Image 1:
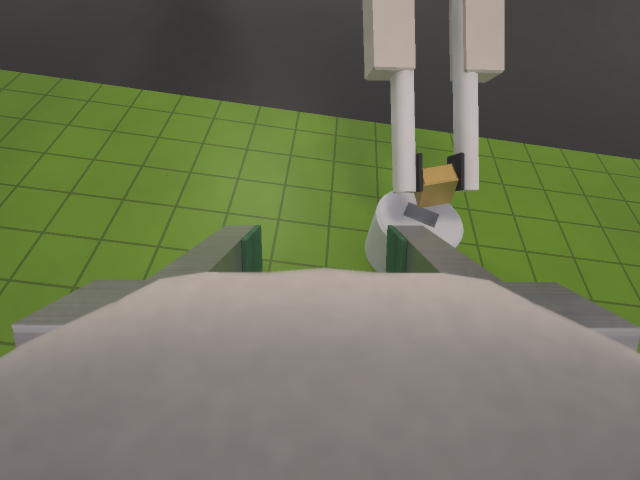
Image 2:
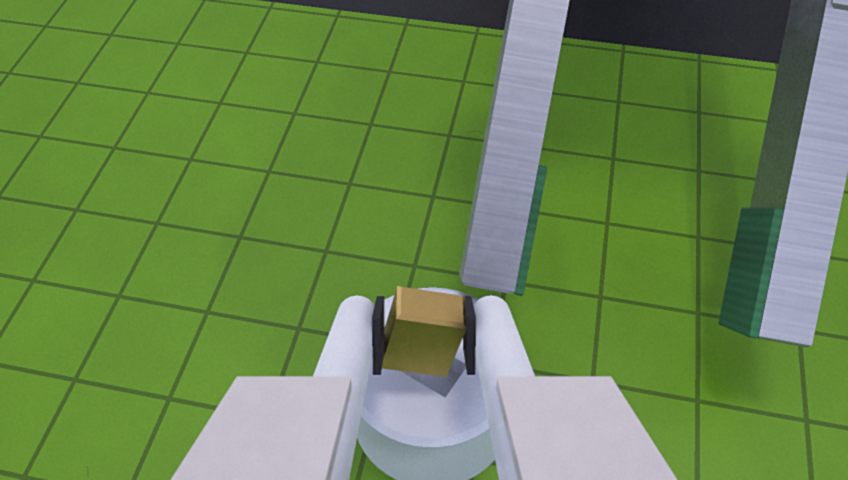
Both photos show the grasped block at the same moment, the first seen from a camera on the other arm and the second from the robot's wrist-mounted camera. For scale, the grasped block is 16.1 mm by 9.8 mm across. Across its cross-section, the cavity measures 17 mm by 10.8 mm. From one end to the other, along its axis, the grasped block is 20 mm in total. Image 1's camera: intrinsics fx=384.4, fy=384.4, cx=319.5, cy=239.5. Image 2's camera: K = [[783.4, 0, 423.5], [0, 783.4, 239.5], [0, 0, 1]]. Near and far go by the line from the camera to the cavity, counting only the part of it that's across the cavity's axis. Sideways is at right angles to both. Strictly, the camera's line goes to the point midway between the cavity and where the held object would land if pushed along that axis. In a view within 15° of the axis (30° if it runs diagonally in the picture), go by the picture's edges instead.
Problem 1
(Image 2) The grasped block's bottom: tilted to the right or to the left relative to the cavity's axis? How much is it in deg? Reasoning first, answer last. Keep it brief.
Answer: Bottom at (413, 358)
20 mm back along its center line: (431, 305)
If it were straight, that would be at (410, 315)
The difference has a component of 21.5 px to the right
At about 4.45 px/mm, that's 21.5 / 4.45 = 4.8 mm
Its tail end leans asin(4.8 / 20) = 14° that way, so its bottom points to the left
Final answer: Left, 14°
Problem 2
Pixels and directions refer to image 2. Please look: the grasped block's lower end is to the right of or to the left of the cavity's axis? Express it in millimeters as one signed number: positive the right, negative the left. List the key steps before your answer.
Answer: Bottom at (413, 358), cavity at (428, 364)
Gap along the axis ≈ 8.8 mm
Pushed straight in, it lands at (414, 374)
Its miss has a component of 14.7 px to the left
Scale that way ≈ 3.94 px/mm
Offset = 14.7 / 3.94 = 3.7 mm
Final answer: -3.7
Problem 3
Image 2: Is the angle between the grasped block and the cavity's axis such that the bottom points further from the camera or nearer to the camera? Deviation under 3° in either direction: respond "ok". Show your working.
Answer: Bottom at (413, 358)
20 mm back along its center line: (431, 305)
If it were straight, that would be at (410, 315)
The difference has a component of 10.9 px further from the camera
At about 3.8 px/mm, that's 10.9 / 3.8 = 2.9 mm
Its tail end leans asin(2.9 / 20) = 8° that way, so its bottom points nearer to the camera
Final answer: Nearer
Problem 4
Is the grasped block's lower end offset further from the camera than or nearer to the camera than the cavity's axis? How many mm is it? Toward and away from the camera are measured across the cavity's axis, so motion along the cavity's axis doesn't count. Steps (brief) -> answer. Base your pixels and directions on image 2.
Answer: Image 2: bottom at (413, 358), cavity at (428, 364)
Image 1: bottom at (431, 198), cavity at (421, 214)
Let g be the gap along the axis, d the offset away from image 2's camera, and s the offset to the right in image 2
s ≈ -3.7 mm
In image 2 it looks 1.6 mm out along the axis: 0.46 g + 0.89 d + 0.02 s = 1.6
In image 1 it looks 9.4 mm out along the axis: 0.74 g - 0.54 d - 0.41 s = 9.4
Solving: g = 8.7 mm, d = -2.6 mm
Final answer: Nearer, 2.6 mm
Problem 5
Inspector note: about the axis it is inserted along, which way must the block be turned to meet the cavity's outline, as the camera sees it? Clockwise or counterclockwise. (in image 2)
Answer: clockwise
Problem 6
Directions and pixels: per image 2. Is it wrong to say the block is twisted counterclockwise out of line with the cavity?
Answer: No
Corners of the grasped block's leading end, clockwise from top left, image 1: (415, 194), (443, 189), (448, 202), (419, 207)
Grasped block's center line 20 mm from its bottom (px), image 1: (438, 173)
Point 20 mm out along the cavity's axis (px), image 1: (434, 186)
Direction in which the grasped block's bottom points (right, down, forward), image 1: [0.10, 0.47, 0.87]
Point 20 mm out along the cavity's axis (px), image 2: (427, 324)
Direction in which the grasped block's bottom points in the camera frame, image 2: [-0.22, 0.70, 0.68]
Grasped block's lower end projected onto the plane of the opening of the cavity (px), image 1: (426, 210)
